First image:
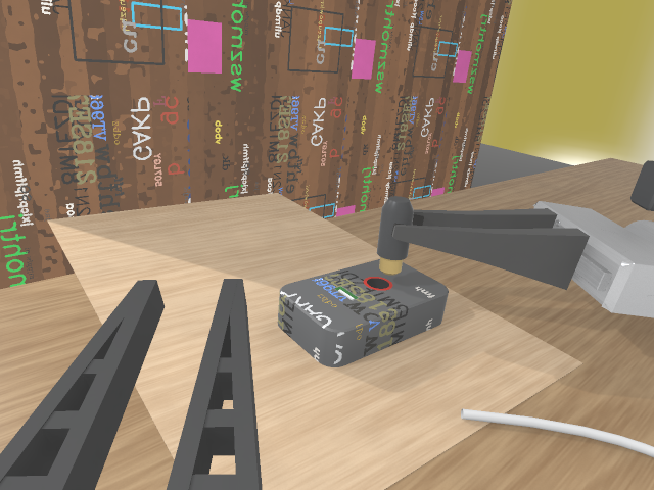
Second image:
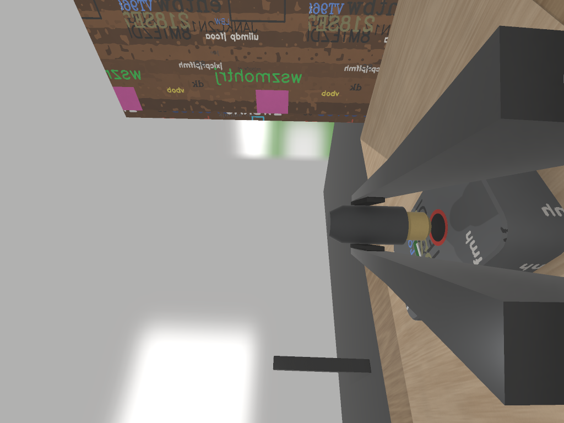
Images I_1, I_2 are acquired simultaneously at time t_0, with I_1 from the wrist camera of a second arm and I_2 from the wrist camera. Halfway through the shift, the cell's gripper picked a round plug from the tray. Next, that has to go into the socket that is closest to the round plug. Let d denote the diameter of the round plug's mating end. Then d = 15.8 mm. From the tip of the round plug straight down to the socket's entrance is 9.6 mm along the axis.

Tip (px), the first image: (389, 271)
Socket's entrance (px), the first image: (378, 283)
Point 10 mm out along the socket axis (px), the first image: (380, 270)
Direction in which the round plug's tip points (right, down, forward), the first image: [-0.07, 0.92, 0.40]
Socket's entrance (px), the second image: (437, 227)
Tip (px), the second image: (426, 226)
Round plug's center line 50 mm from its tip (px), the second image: (336, 223)
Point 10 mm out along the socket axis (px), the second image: (420, 226)
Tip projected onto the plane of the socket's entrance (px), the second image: (444, 226)
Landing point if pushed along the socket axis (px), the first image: (387, 283)
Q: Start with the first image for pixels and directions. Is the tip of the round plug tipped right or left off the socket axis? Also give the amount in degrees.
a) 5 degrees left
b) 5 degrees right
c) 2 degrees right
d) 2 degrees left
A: c
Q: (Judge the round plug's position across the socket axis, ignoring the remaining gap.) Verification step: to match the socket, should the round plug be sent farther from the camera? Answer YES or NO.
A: NO
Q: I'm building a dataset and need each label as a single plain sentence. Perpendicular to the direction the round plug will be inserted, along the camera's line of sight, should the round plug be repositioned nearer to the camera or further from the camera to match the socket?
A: It should be repositioned nearer to the camera.
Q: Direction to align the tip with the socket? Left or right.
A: Left
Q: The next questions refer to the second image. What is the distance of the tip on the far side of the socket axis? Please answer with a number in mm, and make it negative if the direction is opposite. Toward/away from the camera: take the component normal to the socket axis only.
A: -7.1
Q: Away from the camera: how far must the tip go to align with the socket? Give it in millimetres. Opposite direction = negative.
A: 7.1
